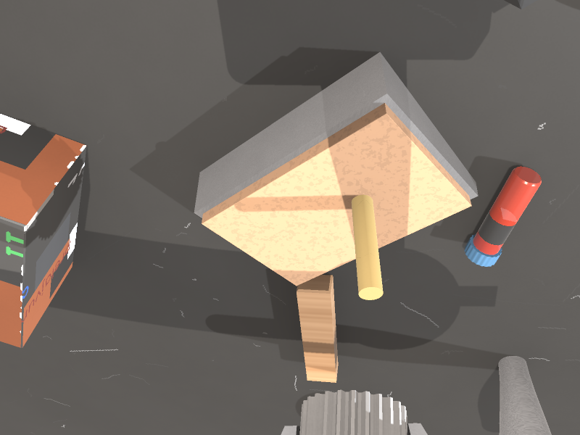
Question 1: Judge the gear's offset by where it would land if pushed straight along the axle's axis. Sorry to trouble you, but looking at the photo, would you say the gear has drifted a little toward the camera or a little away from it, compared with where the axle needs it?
away
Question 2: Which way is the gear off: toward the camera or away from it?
Away from the camera, 5 mm.
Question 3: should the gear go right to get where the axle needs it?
yes
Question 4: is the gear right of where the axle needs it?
no
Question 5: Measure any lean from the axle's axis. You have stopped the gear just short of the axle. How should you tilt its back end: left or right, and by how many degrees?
Right, 5°
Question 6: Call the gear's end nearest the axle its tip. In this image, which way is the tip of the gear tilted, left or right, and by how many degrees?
Right, 5 degrees
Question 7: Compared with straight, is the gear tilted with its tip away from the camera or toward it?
It's tilted with its tip toward the camera.
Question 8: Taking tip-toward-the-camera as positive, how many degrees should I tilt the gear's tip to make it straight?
-2 degrees
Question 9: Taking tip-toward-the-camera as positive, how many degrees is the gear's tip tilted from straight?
2 degrees
